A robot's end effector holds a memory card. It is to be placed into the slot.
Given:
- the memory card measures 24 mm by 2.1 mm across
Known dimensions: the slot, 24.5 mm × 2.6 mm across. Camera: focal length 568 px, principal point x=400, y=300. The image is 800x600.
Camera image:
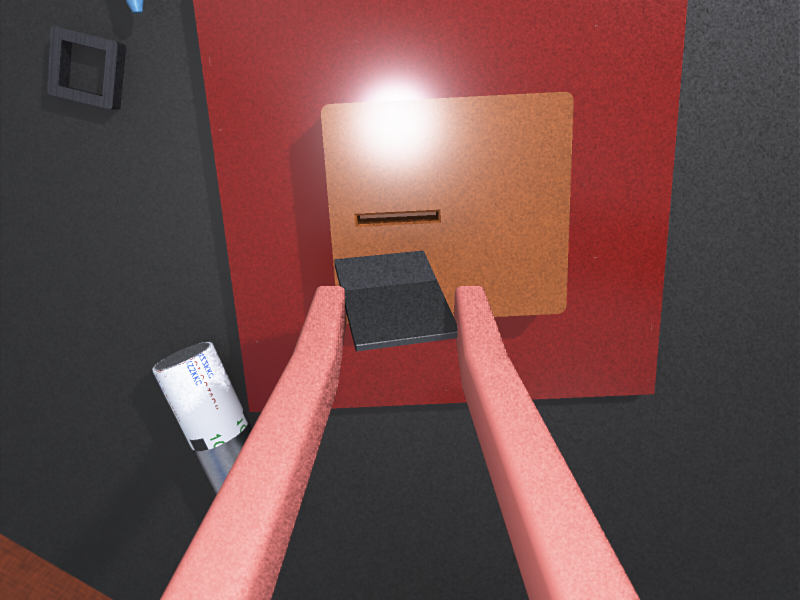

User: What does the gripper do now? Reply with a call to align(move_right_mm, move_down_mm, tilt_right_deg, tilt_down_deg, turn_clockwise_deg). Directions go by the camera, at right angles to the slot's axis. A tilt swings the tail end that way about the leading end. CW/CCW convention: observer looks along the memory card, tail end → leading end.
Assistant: align(4.7, -7.0, -13, -24, -3)
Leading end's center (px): x=379, y=257
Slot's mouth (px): x=397, y=218
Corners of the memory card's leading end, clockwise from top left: x=334, y=258, x=423, y=249, x=422, y=256, x=334, y=265
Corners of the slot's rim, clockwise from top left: x=356, y=215, x=438, y=211, x=438, y=220, x=357, y=224
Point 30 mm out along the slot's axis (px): x=397, y=235
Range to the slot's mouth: 17.2 cm
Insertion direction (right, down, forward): [0.00, -0.28, 0.96]
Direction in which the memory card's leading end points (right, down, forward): [-0.23, -0.64, 0.73]
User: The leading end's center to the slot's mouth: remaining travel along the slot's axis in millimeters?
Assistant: Hard to tell when looking along the axis: probably 16 to 34 mm. A side view would settle it.
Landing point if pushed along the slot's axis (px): x=382, y=241
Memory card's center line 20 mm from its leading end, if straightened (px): x=376, y=275
